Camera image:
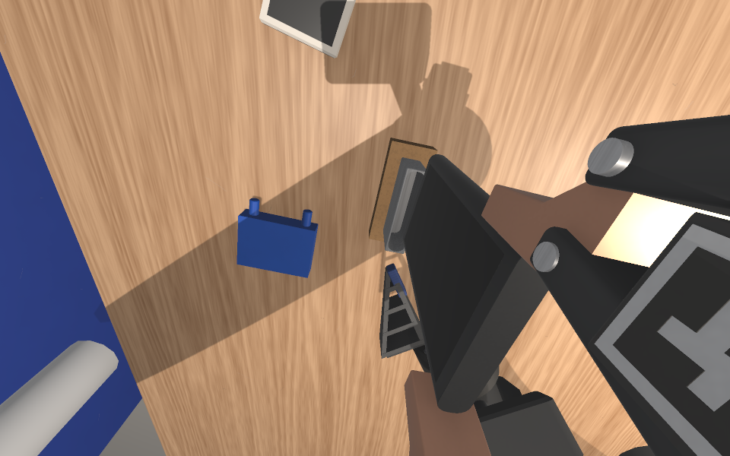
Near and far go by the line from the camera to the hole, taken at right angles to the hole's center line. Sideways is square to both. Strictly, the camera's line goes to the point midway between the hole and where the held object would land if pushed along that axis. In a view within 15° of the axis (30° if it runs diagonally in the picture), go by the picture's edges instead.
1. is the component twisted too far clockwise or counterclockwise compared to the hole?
clockwise
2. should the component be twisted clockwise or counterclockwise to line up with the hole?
counterclockwise
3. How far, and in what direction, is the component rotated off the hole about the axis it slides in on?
2 degrees clockwise
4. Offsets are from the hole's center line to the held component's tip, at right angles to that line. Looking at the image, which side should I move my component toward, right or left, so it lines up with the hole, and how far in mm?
Left, 12.8 mm
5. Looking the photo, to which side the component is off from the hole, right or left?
Right
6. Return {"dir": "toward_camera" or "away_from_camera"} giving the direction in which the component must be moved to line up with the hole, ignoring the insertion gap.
{"dir": "away_from_camera"}
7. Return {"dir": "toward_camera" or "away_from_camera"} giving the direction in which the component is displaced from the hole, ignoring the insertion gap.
{"dir": "toward_camera"}
